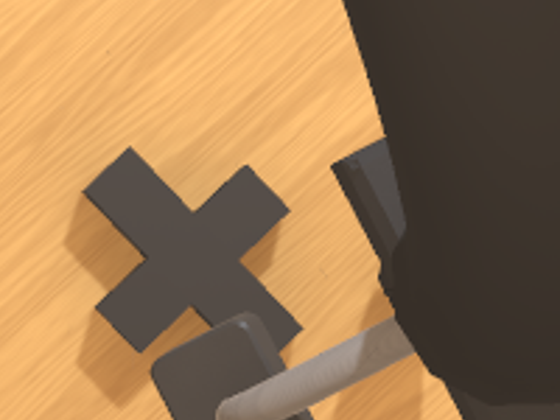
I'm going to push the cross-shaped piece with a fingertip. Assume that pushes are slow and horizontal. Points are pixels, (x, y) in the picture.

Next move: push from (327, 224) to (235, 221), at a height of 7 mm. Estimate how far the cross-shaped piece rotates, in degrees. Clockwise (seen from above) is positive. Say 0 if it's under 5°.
-23
